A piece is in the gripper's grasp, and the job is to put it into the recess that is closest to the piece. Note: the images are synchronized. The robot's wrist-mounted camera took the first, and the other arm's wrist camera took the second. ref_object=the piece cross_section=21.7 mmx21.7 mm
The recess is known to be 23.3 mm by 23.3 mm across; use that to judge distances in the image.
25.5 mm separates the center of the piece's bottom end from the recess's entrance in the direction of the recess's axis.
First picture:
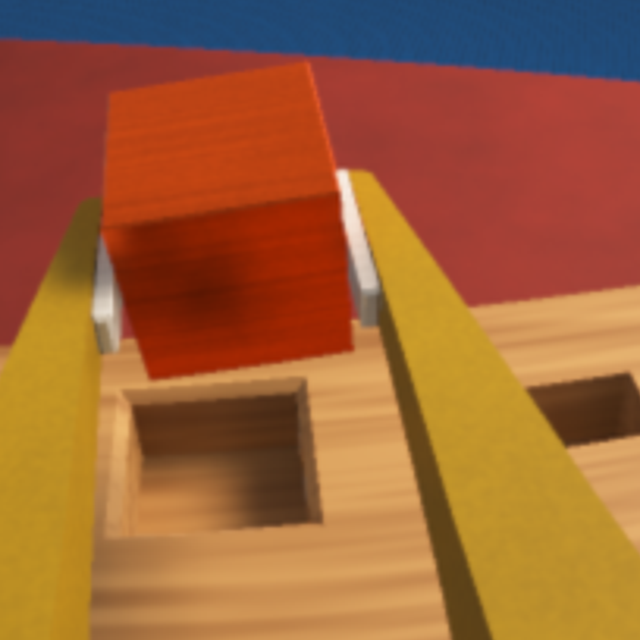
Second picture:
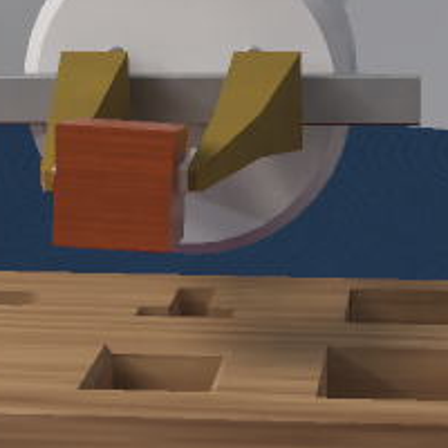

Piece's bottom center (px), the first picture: (243, 294)
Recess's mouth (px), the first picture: (212, 453)
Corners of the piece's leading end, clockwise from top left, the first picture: (148, 242), (324, 216), (354, 353), (149, 383)
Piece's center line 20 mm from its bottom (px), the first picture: (217, 157)
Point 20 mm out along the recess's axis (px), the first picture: (194, 339)
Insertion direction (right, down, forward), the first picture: [0.10, 0.86, 0.50]
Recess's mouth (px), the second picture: (157, 367)
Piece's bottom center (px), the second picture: (120, 242)
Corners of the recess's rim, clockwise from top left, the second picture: (111, 346), (224, 349), (207, 389), (87, 386)
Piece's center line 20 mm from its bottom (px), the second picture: (123, 137)
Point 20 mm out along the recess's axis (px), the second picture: (153, 270)
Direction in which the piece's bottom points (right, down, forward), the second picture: [-0.06, 0.97, 0.23]
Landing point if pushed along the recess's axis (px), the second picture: (126, 367)
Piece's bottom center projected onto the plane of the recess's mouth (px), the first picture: (259, 446)
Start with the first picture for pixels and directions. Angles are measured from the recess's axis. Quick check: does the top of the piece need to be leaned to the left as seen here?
No.
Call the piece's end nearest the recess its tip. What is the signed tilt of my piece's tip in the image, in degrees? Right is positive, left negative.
4°
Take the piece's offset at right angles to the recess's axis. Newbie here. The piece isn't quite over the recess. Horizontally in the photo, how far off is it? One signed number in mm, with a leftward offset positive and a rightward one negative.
-6 mm
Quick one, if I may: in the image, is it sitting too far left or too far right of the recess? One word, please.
right
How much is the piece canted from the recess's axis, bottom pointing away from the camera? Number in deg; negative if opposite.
8
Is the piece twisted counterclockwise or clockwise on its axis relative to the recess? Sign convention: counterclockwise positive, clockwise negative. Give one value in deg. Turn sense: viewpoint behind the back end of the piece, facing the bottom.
2
